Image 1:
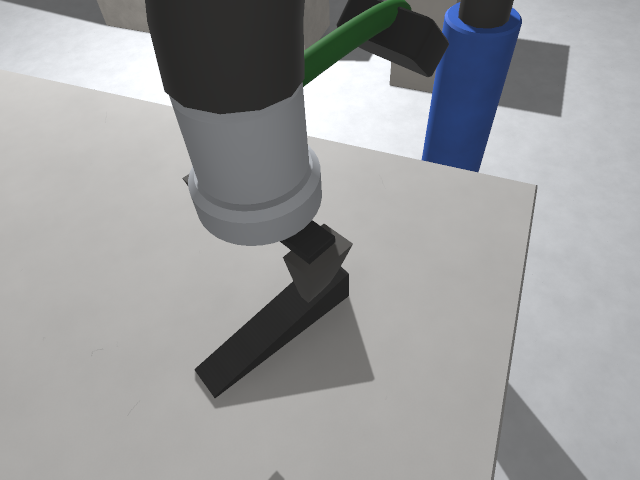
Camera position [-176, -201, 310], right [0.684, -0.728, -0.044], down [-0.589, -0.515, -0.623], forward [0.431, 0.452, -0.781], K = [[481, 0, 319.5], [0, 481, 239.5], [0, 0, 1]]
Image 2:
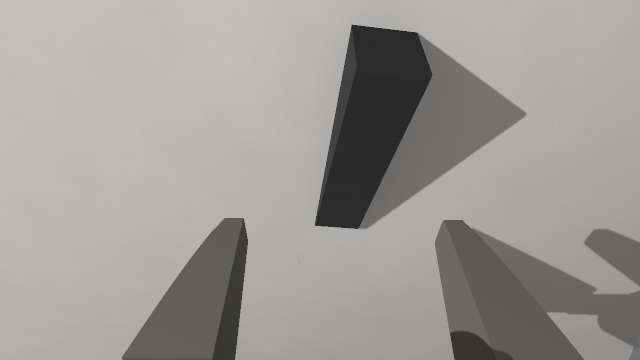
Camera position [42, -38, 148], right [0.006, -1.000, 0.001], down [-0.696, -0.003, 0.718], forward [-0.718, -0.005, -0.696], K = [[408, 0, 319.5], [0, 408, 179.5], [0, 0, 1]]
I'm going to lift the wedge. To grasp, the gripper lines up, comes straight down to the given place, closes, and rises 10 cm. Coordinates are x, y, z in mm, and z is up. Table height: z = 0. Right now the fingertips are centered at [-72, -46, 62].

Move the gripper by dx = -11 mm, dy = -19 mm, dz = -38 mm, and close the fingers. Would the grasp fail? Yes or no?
Yes

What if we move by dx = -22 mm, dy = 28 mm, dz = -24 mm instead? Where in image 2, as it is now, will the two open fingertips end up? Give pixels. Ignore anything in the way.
[193, 216] and [351, 218]

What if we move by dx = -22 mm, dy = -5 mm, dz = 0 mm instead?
[265, 264] and [438, 266]
